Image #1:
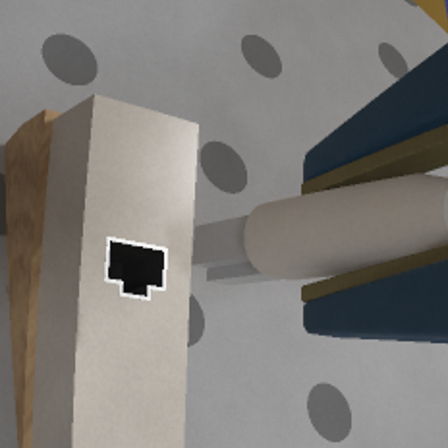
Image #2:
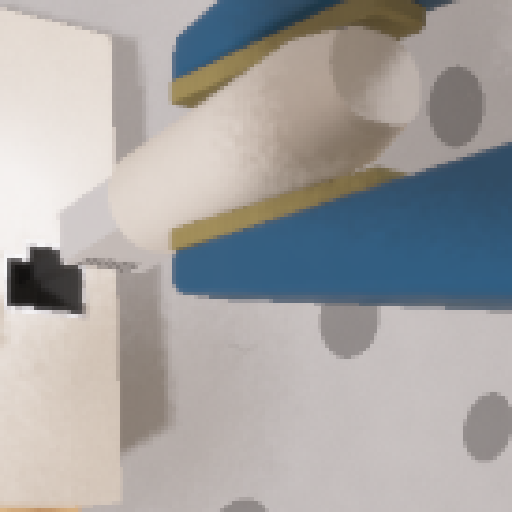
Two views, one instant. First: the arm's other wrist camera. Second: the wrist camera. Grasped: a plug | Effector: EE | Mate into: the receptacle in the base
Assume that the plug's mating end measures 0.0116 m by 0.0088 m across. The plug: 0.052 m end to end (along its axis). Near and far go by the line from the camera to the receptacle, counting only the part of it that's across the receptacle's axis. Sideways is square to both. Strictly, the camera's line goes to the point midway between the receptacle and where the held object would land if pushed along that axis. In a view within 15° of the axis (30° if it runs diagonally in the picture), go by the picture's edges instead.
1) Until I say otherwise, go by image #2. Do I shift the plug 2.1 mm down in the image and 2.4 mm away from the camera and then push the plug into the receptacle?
No. Swing the plug's rear end 3.2 deg down in the image, pivoting on its leading end. Then make that move, and guide it straight in.
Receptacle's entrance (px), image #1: (136, 264)
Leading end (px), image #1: (219, 251)
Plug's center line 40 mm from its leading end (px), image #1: (399, 224)
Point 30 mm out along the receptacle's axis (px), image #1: (238, 234)
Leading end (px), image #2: (99, 244)
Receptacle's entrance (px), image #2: (45, 286)
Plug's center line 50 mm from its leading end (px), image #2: (360, 85)
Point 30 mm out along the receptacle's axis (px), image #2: (156, 236)
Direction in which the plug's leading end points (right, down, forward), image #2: [-0.54, 0.11, 0.84]
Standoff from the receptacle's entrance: 21.2 mm
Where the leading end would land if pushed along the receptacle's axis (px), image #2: (26, 278)
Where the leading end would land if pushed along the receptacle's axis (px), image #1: (150, 270)
